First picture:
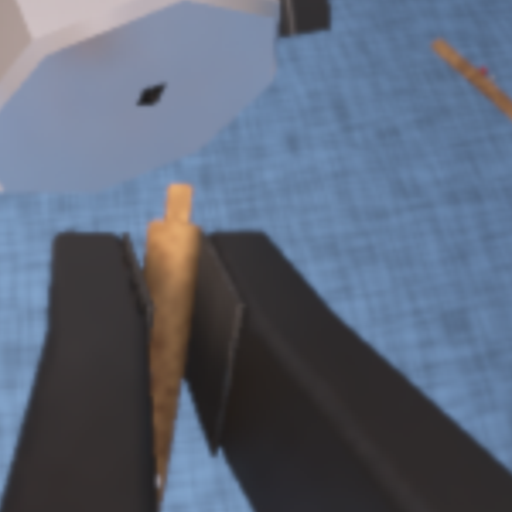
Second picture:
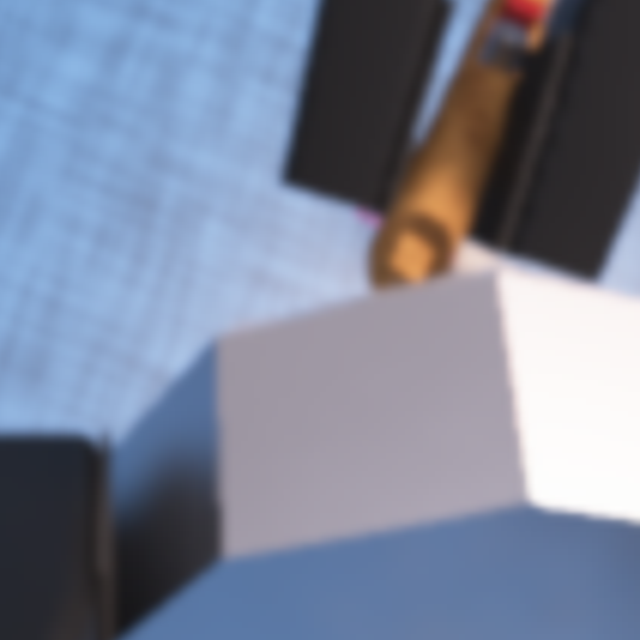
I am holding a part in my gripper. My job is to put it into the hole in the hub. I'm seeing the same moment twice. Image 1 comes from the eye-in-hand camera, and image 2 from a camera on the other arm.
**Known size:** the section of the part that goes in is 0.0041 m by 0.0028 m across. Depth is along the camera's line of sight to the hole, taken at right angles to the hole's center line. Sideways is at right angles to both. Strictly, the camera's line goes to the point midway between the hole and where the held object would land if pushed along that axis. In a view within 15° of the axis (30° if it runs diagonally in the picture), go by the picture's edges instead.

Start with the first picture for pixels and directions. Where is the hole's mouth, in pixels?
(151, 95)
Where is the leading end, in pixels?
(180, 187)
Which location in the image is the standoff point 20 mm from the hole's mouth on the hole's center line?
(215, 235)
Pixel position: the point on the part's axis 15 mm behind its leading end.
(164, 310)
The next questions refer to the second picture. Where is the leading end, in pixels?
(395, 291)
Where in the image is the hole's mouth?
(416, 412)
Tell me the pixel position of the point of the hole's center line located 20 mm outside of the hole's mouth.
(388, 177)
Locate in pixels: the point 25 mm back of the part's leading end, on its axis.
(458, 144)
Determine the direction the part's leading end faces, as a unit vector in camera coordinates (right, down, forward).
[-0.37, 0.42, -0.83]
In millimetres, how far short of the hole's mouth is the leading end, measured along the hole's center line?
11.7 mm
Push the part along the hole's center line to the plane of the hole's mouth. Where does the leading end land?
(410, 432)
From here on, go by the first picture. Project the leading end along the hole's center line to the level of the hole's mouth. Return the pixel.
(144, 108)
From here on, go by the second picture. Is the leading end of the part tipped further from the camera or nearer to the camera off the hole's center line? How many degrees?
28° nearer
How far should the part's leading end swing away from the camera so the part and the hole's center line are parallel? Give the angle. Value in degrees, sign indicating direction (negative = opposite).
+28
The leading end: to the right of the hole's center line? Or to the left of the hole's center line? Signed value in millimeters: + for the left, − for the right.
+0.5
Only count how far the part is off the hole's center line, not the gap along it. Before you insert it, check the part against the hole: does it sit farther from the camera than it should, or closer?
Farther
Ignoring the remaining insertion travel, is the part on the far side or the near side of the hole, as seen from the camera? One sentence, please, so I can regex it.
It is on the far side.
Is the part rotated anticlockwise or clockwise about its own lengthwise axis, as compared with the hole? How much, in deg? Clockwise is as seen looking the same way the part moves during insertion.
Hard to tell from this view: probably between 1° anticlockwise and 34° anticlockwise. I'd look again from closer, or from another side.
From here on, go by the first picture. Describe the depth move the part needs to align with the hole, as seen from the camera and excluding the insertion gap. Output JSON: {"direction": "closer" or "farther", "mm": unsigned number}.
{"direction": "closer", "mm": 2.5}
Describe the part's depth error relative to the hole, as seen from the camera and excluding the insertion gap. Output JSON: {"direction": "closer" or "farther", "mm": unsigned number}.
{"direction": "farther", "mm": 2.5}
